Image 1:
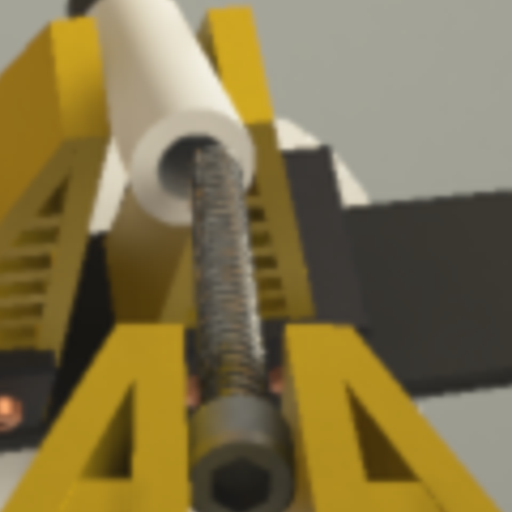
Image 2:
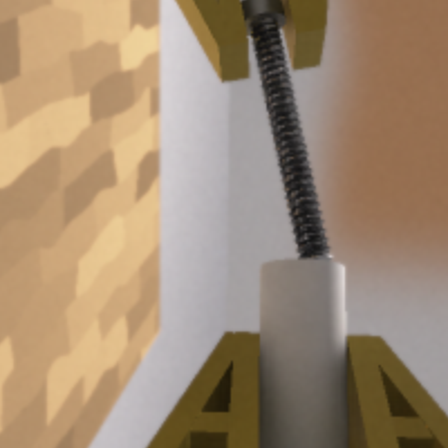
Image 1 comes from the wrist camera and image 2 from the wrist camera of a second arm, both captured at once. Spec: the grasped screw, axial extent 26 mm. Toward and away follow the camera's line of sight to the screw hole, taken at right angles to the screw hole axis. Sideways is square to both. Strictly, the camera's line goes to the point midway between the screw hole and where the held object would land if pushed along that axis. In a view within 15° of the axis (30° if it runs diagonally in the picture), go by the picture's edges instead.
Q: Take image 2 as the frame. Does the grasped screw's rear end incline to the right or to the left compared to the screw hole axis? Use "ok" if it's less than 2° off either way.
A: left

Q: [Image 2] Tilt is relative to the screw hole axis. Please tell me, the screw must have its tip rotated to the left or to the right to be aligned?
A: To the left.

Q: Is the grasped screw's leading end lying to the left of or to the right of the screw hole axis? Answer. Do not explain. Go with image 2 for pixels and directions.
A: right
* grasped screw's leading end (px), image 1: [215, 168]
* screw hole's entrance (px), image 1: [192, 167]
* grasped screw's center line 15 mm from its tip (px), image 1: [227, 321]
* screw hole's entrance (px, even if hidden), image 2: [302, 267]
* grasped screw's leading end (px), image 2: [316, 262]
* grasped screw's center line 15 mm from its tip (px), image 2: [281, 105]
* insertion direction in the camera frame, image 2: [-0.03, 0.91, -0.41]
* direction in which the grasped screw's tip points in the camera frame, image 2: [0.18, 0.88, -0.43]
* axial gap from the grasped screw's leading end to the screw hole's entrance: 0.4 mm
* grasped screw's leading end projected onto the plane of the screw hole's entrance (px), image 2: [316, 267]
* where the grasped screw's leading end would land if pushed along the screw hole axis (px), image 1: [213, 164]
